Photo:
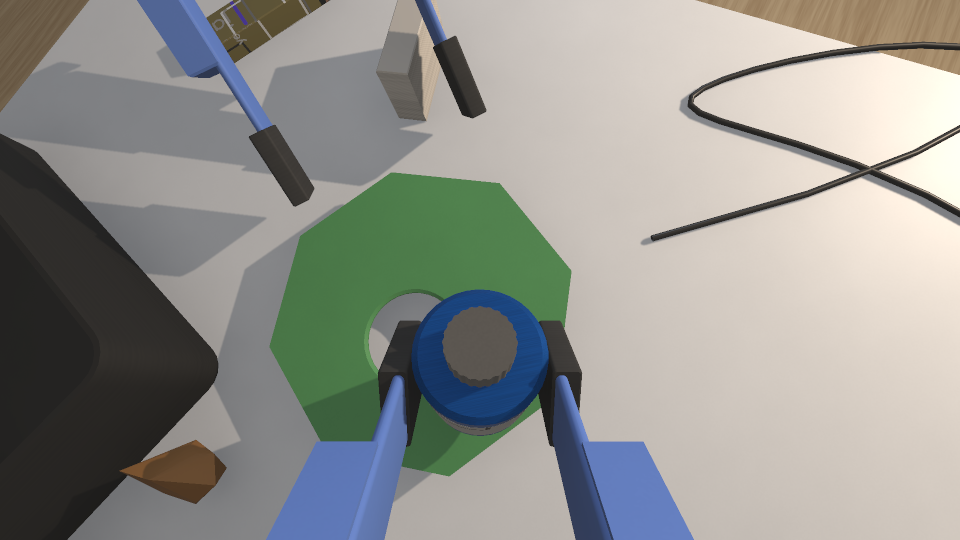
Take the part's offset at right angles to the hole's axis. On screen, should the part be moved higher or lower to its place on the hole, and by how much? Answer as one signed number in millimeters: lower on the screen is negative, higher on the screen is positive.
+20 mm
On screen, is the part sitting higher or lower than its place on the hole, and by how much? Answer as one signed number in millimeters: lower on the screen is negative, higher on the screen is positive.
-20 mm
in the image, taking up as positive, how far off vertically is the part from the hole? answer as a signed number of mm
-20 mm
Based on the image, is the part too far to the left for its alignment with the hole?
No
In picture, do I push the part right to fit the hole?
No
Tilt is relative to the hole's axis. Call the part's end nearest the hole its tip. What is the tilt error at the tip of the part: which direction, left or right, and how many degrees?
Left, 7°
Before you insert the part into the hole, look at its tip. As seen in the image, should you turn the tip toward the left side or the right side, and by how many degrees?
The right side, 7 degrees
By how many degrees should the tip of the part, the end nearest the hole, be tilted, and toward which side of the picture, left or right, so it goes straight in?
7° to the right
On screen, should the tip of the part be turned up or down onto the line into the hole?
up
